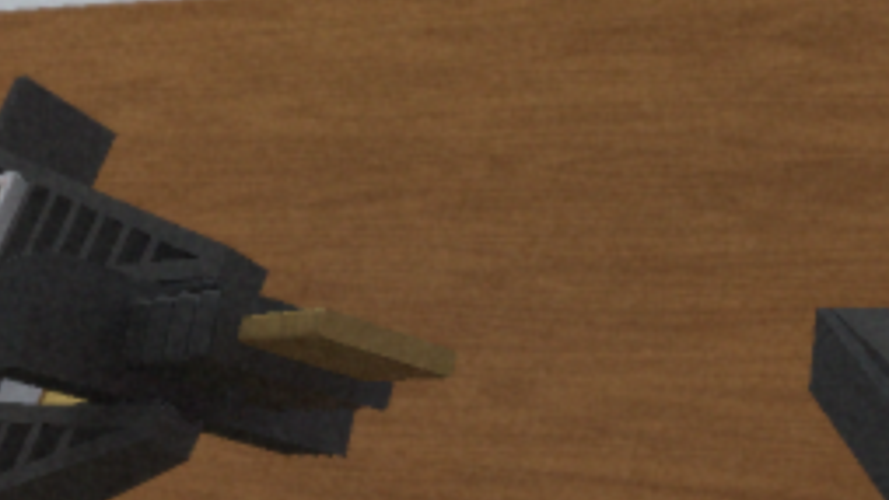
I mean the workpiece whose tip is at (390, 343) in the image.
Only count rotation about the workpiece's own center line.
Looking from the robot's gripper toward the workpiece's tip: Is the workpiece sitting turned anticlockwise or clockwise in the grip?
Clockwise
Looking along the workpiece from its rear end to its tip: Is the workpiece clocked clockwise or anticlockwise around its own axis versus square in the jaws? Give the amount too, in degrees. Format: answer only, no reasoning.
13° clockwise
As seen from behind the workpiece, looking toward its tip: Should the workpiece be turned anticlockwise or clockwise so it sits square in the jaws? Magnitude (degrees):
13° anticlockwise
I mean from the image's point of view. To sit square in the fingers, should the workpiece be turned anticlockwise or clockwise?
Clockwise
